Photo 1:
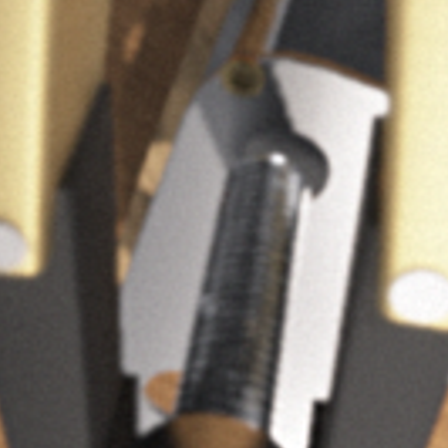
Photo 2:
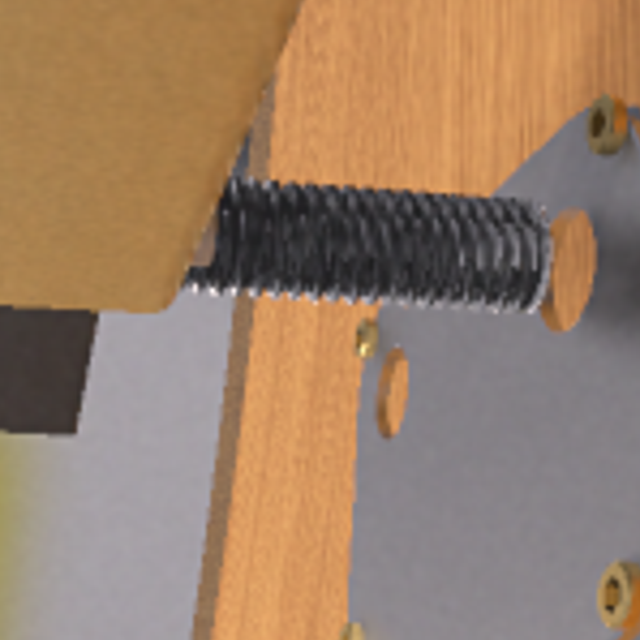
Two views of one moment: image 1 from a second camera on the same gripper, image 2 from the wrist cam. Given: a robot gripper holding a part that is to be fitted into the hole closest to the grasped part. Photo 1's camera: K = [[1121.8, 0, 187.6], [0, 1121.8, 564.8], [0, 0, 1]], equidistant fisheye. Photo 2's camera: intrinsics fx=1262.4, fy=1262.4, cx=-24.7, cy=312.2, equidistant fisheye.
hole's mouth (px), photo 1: (285, 168)
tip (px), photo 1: (266, 186)
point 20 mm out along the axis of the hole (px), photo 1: (264, 250)
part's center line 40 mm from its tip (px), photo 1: (228, 393)
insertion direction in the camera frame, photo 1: [0.20, -0.78, 0.59]
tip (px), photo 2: (530, 257)
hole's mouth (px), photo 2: (564, 269)
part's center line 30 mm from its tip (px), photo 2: (246, 237)
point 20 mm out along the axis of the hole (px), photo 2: (382, 241)
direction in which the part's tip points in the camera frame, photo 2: [1.00, 0.06, -0.02]
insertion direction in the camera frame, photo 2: [0.99, 0.13, 0.00]
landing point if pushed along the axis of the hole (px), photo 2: (554, 261)
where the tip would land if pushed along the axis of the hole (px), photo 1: (269, 175)

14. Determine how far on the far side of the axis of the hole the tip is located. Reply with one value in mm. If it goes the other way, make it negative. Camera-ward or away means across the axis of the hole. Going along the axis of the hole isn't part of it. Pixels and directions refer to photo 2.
+3

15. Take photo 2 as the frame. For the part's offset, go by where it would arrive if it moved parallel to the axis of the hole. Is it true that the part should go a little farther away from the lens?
No
